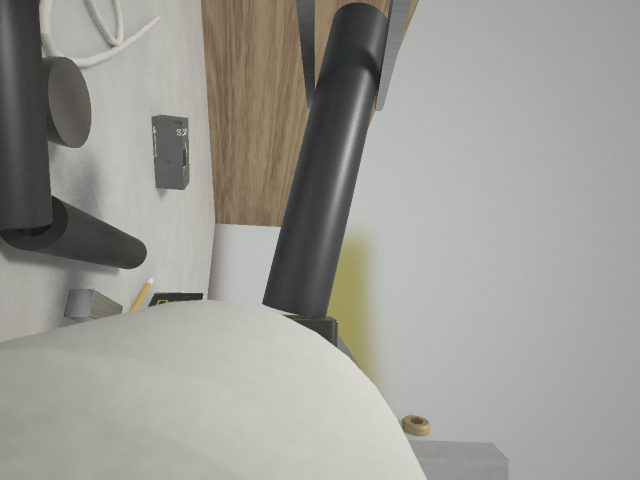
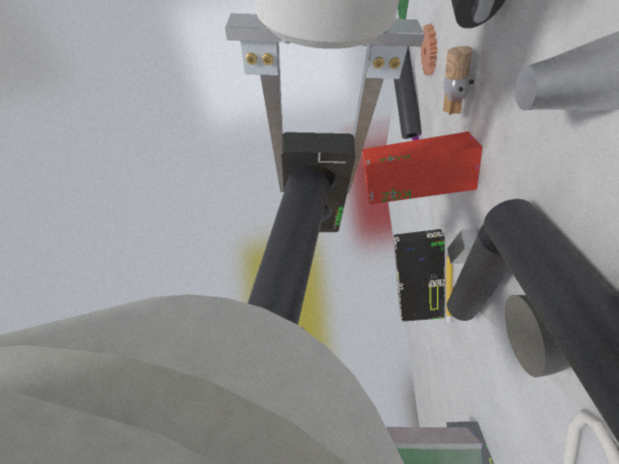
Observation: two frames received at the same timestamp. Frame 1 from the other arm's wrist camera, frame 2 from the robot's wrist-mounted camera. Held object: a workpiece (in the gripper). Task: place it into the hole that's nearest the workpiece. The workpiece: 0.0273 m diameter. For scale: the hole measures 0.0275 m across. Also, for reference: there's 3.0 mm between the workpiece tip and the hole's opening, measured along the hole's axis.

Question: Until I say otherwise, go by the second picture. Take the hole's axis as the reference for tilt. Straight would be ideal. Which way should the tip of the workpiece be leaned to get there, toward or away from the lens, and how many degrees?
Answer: Toward the lens, 5°
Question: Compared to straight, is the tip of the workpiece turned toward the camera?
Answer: No
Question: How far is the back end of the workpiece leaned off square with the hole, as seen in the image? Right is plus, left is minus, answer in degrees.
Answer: -11°
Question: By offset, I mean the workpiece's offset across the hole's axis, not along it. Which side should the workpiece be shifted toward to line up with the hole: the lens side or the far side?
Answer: the far side
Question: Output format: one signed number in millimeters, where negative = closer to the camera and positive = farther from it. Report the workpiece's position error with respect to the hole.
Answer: -3
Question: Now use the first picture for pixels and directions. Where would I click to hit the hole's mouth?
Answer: (286, 317)
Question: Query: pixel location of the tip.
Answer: (294, 310)
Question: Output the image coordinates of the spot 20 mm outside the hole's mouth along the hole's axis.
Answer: (288, 270)
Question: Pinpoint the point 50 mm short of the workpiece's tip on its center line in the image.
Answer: (320, 196)
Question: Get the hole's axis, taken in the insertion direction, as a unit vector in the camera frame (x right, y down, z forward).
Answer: [-0.03, 0.98, -0.21]
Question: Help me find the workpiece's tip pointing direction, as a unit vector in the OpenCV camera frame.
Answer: [-0.22, 0.97, -0.13]
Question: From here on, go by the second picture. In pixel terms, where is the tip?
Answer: (308, 182)
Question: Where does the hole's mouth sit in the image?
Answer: (313, 181)
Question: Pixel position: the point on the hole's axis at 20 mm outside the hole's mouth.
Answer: (313, 206)
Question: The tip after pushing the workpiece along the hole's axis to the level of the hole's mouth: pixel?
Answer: (308, 178)
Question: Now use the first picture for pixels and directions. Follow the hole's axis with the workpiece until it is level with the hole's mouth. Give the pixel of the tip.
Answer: (293, 317)
